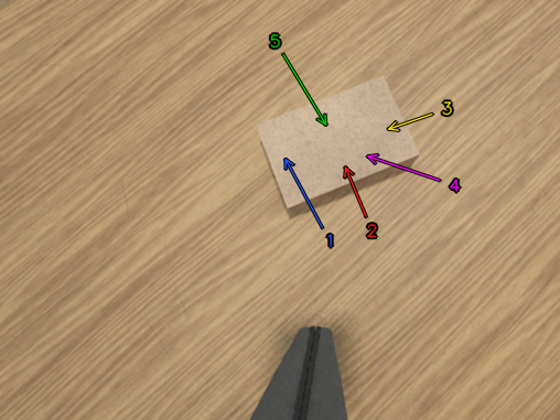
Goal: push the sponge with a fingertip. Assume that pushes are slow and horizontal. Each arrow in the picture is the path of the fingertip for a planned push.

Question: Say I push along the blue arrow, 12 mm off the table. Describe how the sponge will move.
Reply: It slides, and turns clockwise by about 30° (seen from above).

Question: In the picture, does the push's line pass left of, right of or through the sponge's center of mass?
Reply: Left of it

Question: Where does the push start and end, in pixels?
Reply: From (322, 227) to (285, 159)
